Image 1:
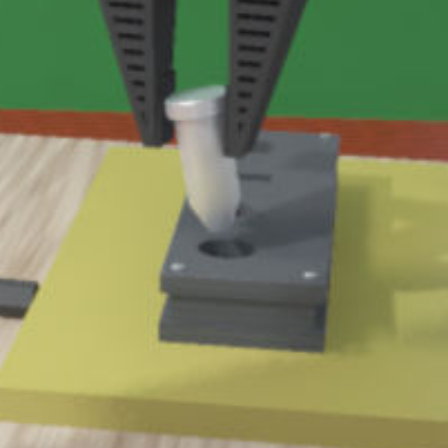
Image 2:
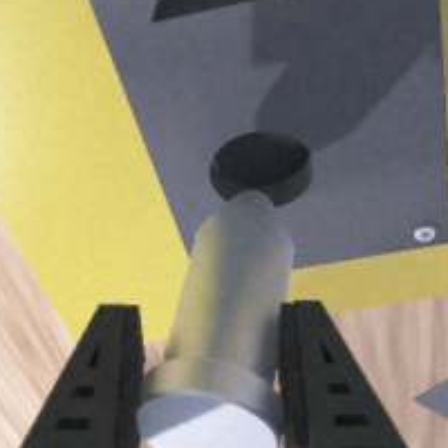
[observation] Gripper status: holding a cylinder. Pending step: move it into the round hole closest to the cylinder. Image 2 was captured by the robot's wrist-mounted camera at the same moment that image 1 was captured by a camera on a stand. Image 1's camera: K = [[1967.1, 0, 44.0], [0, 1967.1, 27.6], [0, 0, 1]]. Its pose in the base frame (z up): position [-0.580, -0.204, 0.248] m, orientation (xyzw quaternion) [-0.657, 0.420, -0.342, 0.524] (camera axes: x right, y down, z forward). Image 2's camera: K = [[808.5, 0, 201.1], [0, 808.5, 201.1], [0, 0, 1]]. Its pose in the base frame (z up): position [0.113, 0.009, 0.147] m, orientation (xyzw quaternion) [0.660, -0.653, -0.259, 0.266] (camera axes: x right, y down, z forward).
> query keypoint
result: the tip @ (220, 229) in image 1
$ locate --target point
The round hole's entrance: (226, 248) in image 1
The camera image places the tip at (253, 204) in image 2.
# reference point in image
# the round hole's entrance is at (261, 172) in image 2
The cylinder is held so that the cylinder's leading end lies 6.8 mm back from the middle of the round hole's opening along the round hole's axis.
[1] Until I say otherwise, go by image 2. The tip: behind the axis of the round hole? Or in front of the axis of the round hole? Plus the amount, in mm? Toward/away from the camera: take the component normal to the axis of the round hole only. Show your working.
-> Image 2: tip at (253, 204), round hole at (261, 172)
Image 1: tip at (220, 229), round hole at (226, 248)
Let g be the gap along the axis, d the offset away from image 2's camera, and s the offset to the right in image 2
s ≈ -2.1 mm
In image 2 it looks 5.7 mm out along the axis: 0.67 g + 0.75 d + 0.01 s = 5.7
In image 1 it looks 6.1 mm out along the axis: 0.95 g - 0.32 d - 0.07 s = 6.1
Solving: g = 6.8 mm, d = 1.6 mm
Answer: Behind, 1.6 mm
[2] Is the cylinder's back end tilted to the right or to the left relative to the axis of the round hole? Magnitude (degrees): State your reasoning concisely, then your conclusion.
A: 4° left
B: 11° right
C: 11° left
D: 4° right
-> Tip at (253, 204)
30 mm back along its center line: (224, 339)
If it were straight, that would be at (263, 338)
The difference has a component of 38.3 px to the left
At about 6.44 px/mm, that's 38.3 / 6.44 = 5.9 mm
Its back end leans asin(5.9 / 30) = 11° that way, so its tip points to the right
Answer: C
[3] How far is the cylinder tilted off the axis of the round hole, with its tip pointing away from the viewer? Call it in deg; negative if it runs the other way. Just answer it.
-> -1
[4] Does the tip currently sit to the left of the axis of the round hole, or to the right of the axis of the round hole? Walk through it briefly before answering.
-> Tip at (253, 204), round hole at (261, 172)
Gap along the axis ≈ 6.8 mm
Pushed straight in, it lands at (251, 179)
Its miss has a component of 11.0 px to the left
Scale that way ≈ 5.36 px/mm
Offset = 11.0 / 5.36 = 2.1 mm
Answer: Left
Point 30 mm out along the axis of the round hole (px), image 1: (229, 161)
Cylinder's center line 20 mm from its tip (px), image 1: (210, 171)
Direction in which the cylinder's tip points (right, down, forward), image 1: [0.18, 0.97, 0.17]
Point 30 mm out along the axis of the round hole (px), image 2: (272, 297)
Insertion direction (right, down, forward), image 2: [0.00, -0.69, 0.72]
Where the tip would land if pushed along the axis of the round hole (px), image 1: (219, 249)
